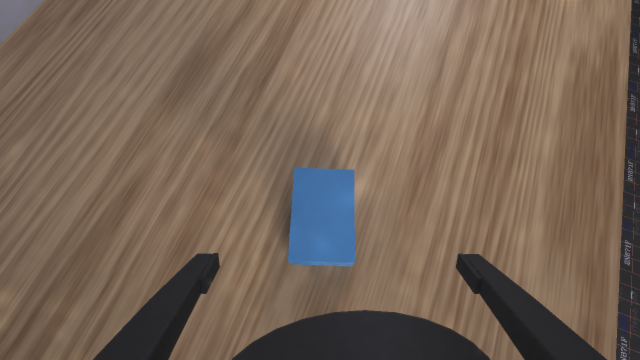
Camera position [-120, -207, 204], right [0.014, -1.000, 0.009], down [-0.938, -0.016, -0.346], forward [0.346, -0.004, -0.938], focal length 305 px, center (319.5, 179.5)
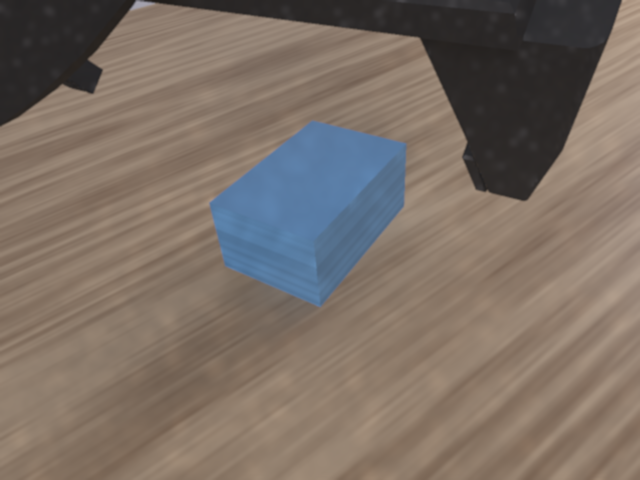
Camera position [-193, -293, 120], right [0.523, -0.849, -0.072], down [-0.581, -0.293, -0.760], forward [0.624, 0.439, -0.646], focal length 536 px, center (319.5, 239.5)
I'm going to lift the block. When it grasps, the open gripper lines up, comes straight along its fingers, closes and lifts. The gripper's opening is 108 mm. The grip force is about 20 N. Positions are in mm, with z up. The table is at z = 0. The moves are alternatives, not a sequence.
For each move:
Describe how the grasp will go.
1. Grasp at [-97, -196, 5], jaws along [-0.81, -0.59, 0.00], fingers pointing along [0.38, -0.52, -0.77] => It slips out as the fingers close.
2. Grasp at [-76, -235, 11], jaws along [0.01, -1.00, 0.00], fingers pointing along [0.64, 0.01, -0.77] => It's held firmly, and lifts cleanly.
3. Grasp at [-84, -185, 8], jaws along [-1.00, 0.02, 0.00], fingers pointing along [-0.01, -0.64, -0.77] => The fingers miss it, and close on air.
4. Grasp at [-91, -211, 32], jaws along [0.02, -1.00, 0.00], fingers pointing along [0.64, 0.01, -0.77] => The fingers miss it, and close on air.
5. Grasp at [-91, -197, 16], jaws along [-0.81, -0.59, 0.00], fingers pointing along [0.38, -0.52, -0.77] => It slips out as the fingers close.
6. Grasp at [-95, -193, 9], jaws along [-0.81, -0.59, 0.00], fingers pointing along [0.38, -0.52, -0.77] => It slips out as the fingers close.
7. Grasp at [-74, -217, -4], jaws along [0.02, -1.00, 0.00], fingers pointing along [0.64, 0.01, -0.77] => A finger hits the table on the way in.
